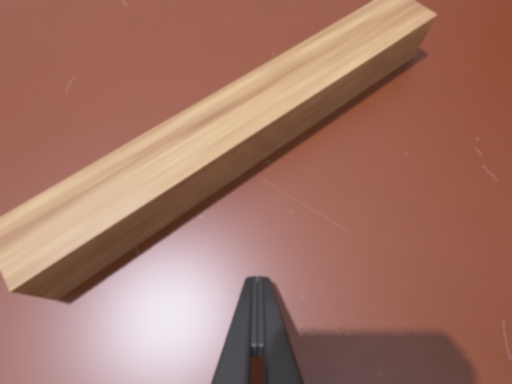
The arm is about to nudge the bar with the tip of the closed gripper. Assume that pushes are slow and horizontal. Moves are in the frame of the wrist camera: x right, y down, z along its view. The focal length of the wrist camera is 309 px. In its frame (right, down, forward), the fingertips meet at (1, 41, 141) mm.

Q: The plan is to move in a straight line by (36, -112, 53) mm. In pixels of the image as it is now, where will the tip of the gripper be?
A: (314, 78)

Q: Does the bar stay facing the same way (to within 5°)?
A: No.

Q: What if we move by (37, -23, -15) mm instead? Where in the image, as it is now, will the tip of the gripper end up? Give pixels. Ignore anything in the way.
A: (348, 233)
